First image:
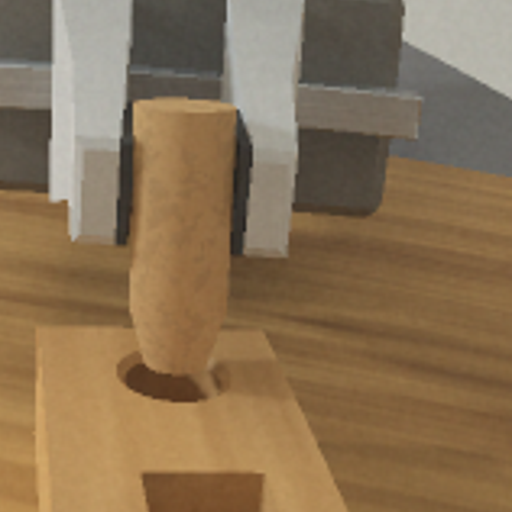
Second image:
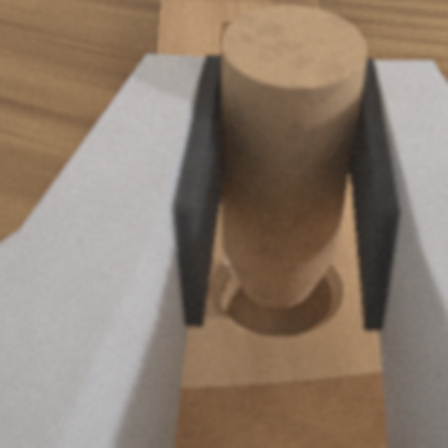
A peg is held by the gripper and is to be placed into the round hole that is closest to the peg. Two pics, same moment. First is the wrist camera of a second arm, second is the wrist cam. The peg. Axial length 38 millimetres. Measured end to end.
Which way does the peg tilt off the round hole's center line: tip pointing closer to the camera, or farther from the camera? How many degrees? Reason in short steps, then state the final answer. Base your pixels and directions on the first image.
If it were straight, the peg would be seen about 63° from end-on
It's seen about 69° from end-on
Its rear end leans 69 - 63 = 6° farther from the camera, so its tip points closer to the camera
Final answer: Closer, 6°
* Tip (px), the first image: x=175, y=363
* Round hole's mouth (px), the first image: x=174, y=373
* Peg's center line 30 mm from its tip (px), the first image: x=183, y=159
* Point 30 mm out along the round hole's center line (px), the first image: x=190, y=177
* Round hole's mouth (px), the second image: x=276, y=288
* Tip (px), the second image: x=276, y=280
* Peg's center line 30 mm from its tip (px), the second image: x=290, y=103
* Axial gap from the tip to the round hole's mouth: 1.7 mm
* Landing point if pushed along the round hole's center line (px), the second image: x=276, y=288
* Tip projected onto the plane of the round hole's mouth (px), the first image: x=174, y=373
